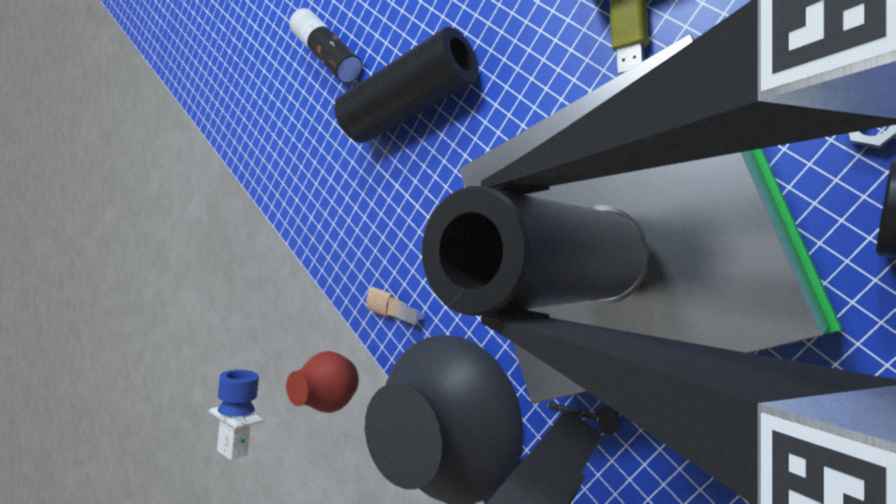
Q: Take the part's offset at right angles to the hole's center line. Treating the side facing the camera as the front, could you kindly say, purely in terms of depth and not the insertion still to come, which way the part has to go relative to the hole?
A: Toward the back
